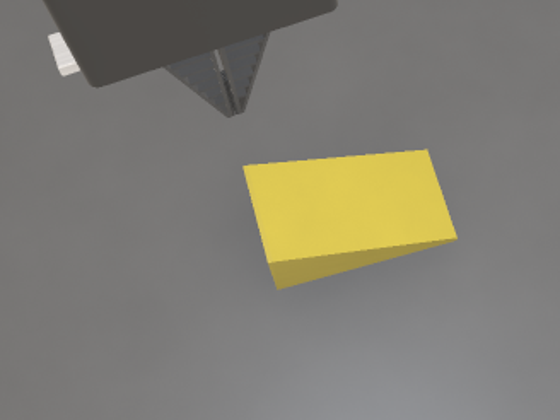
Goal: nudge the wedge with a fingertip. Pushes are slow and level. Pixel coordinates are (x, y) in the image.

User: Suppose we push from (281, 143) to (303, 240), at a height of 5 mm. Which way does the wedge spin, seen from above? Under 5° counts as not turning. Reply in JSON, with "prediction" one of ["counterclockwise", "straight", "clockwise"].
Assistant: {"prediction": "counterclockwise"}
